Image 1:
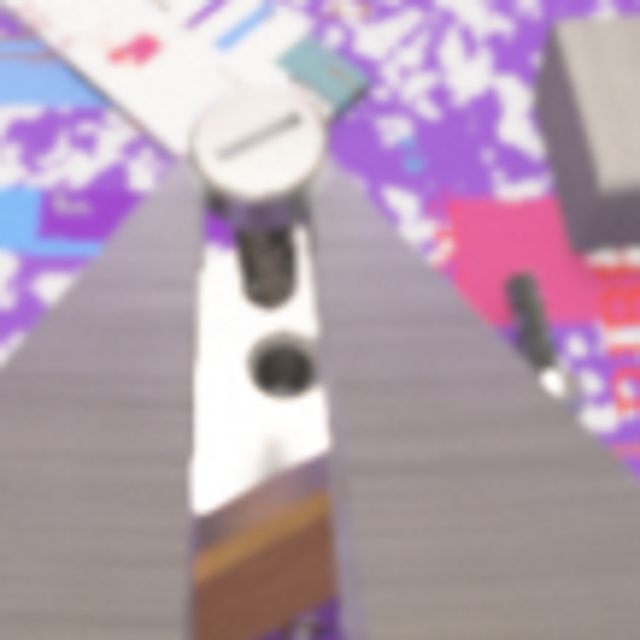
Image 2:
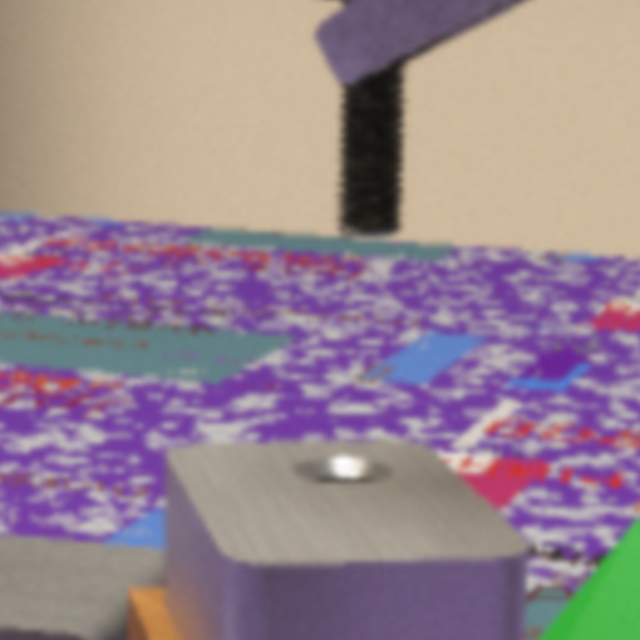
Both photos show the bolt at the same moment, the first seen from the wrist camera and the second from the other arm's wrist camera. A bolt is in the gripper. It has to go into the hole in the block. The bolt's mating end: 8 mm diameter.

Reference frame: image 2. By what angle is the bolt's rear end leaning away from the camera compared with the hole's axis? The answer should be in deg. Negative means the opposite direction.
-3.4
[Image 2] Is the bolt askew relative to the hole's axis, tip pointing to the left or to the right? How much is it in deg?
0.7 degrees right
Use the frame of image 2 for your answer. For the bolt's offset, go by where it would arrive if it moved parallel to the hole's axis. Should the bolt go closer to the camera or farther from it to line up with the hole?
Farther
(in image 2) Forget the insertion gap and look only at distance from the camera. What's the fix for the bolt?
Move it away from the camera.
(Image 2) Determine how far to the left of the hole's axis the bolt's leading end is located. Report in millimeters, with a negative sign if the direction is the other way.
-2.3
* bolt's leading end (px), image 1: (269, 287)
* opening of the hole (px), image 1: (284, 365)
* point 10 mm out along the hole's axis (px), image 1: (286, 335)
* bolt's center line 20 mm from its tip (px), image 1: (263, 204)
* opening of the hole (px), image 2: (342, 470)
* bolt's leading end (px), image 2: (369, 230)
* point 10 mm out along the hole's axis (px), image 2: (345, 391)
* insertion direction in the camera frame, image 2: [-0.02, 0.93, 0.37]
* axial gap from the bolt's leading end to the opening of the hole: 30.2 mm
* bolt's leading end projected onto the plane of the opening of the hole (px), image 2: (360, 478)
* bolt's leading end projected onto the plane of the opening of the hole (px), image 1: (263, 385)
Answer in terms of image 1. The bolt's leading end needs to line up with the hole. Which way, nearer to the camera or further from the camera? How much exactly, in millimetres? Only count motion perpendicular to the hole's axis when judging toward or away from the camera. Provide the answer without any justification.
3.5 mm further
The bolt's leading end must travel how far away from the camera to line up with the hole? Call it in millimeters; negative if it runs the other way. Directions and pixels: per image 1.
3.5
